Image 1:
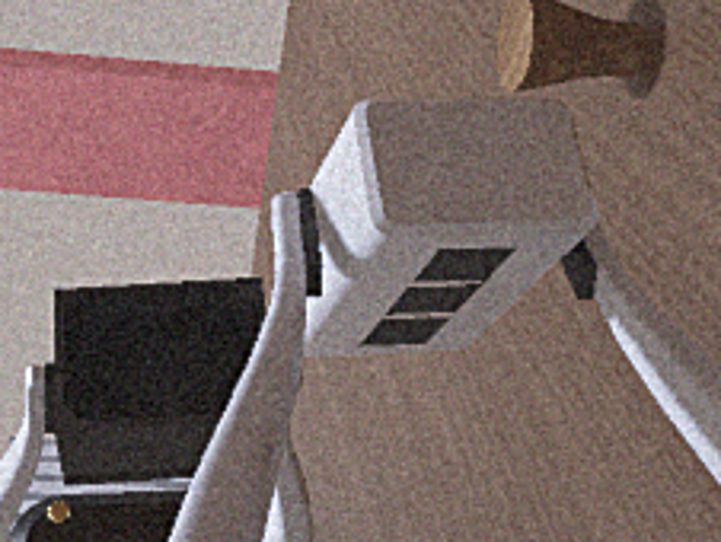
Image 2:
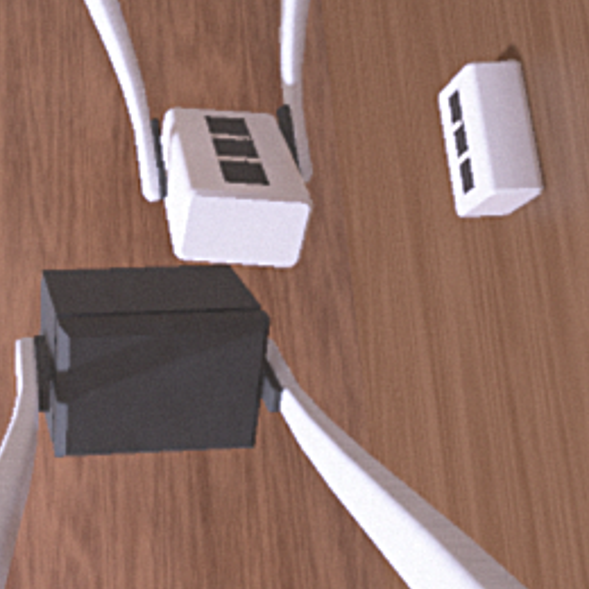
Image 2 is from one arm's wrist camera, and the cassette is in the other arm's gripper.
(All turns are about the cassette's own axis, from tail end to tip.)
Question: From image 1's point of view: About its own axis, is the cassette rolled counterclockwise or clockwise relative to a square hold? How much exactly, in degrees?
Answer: 6.4° counterclockwise
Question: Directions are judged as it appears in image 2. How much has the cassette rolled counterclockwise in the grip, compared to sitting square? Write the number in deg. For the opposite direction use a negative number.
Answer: -6.4
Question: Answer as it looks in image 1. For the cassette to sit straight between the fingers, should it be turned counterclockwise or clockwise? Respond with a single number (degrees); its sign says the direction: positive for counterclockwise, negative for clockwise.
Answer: -6.4
